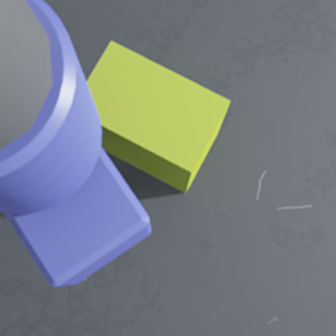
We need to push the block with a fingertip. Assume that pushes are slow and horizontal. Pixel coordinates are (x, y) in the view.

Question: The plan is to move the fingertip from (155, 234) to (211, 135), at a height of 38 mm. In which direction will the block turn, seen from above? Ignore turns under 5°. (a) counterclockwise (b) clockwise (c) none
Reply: a
